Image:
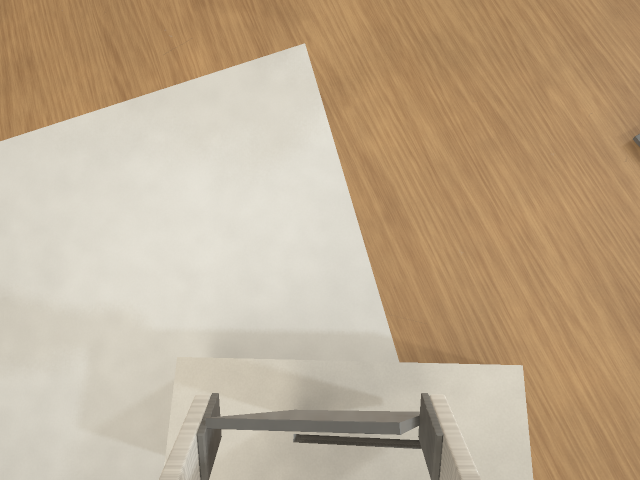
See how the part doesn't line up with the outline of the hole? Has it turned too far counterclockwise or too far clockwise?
counterclockwise
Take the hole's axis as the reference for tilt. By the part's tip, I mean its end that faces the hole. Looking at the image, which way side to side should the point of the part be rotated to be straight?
Left
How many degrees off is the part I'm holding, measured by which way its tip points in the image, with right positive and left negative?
10°
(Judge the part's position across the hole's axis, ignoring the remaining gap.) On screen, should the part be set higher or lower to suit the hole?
lower
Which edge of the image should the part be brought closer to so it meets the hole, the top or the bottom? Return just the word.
bottom
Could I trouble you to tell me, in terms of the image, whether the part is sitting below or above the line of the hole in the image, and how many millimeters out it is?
Above, 10 mm
